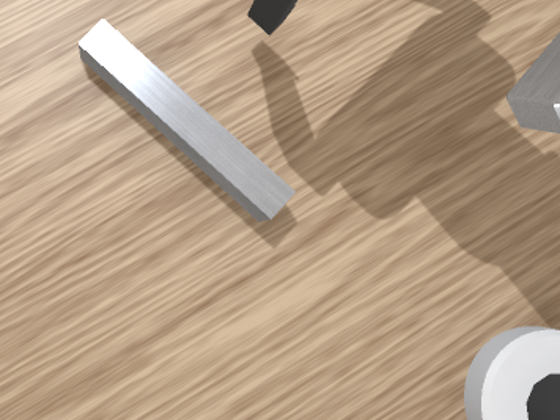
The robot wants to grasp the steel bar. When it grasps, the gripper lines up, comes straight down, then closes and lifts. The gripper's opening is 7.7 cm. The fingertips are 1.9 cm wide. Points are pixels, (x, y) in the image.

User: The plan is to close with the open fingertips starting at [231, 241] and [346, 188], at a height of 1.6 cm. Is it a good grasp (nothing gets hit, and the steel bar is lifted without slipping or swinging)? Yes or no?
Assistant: No
